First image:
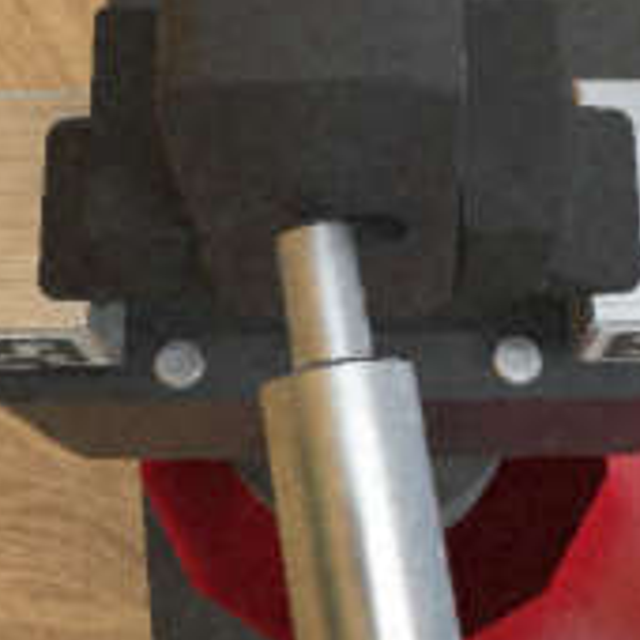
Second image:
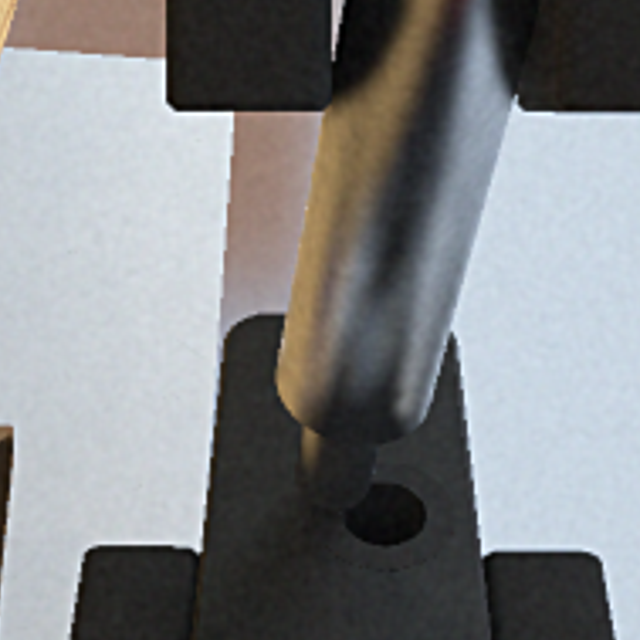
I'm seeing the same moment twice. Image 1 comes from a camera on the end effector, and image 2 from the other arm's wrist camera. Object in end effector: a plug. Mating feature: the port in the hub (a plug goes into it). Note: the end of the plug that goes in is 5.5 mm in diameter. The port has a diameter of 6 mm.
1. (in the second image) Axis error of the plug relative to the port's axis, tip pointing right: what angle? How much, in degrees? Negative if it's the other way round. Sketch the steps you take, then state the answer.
Tip at (330, 484)
30 mm back along its center line: (402, 170)
If it were straight, that would be at (327, 124)
The difference has a component of 74.2 px right
At about 16.29 px/mm, that's 74.2 / 16.29 = 4.6 mm
Its rear end leans asin(4.6 / 30) = 9° that way, so its tip points left
=> -9
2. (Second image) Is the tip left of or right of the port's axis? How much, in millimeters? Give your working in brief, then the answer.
Tip at (330, 484), port at (383, 513)
Gap along the axis ≈ 0.5 mm
Pushed straight in, it lands at (330, 489)
Its miss has a component of 53.5 px left
Scale that way ≈ 14.07 px/mm
Offset = 53.5 / 14.07 = 3.8 mm
=> 3.8 mm left
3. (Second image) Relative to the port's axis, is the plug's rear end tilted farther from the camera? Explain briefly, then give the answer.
If it were straight, the plug would be seen about 46° from end-on
It's seen about 38° from end-on
Its rear end leans 46 - 38 = 8° closer to the camera, so its tip points farther from the camera
=> No
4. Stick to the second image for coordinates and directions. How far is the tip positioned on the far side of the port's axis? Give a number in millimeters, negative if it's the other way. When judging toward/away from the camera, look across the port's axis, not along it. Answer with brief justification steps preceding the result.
The second image: tip at (330, 484), port at (383, 513)
The first image: tip at (312, 223), port at (366, 227)
Let g be the gap along the axis, d the offset away from the second image's camera, and s the offset to the right in the second image
s ≈ -3.8 mm
In the second image it looks 1.9 mm out along the axis: 0.7 g + 0.71 d + 0.02 s = 1.9
In the first image it looks -0.3 mm out along the axis: 0.93 g - 0.37 d = -0.3
Solving: g = 0.6 mm, d = 2.2 mm
=> +2.2
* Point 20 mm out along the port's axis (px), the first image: (369, 507)
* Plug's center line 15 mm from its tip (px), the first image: (345, 436)
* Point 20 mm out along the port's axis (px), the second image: (387, 283)
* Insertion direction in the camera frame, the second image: [0.02, 0.90, 0.44]
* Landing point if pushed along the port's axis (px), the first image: (312, 216)
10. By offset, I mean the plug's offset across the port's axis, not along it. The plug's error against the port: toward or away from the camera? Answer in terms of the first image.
Toward
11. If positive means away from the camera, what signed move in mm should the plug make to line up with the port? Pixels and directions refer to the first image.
+2.1 mm
